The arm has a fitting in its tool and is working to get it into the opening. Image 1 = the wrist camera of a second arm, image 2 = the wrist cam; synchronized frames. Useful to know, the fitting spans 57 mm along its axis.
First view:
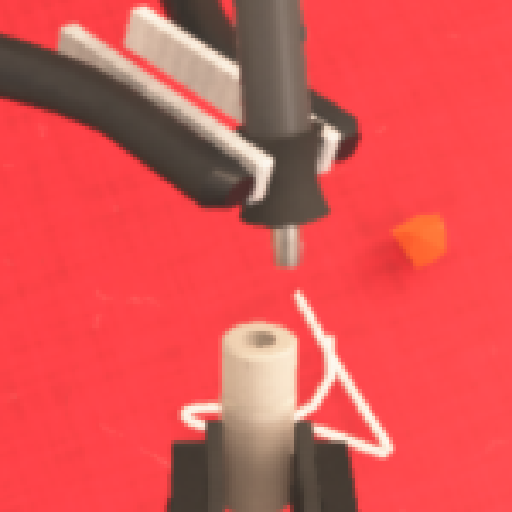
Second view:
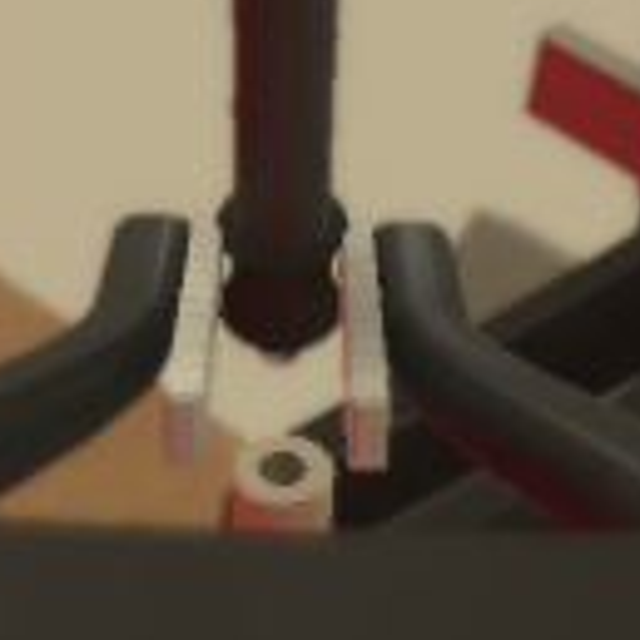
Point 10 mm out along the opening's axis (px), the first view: [260, 262]
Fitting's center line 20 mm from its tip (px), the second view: [282, 185]

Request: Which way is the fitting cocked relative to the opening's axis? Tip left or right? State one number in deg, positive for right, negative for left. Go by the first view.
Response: 6
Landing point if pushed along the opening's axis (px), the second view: [277, 439]
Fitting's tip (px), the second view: [280, 350]
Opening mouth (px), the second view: [282, 468]
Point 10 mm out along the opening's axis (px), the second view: [285, 387]
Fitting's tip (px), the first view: [288, 263]
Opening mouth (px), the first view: [259, 338]
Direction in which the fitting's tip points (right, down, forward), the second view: [-0.01, 0.77, 0.64]
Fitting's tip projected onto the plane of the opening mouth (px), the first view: [285, 347]
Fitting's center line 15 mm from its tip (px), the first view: [278, 135]
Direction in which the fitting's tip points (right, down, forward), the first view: [0.09, 0.95, 0.29]

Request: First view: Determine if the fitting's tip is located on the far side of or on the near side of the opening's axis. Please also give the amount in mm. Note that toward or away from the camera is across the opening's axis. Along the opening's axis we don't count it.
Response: 1.9 mm to the near side

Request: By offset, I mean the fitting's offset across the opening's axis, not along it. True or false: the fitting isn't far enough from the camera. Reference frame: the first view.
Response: True

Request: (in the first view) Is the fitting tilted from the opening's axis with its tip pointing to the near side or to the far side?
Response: Near side

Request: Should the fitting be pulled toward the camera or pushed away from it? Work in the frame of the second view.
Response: pulled
